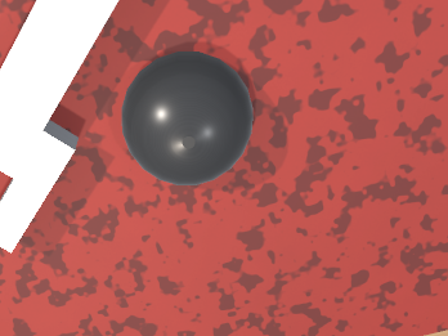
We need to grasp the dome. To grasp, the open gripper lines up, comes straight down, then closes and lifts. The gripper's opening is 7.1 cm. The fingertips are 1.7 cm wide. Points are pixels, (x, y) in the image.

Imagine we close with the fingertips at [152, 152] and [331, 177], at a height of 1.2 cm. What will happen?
A finger hits the dome on the way in.
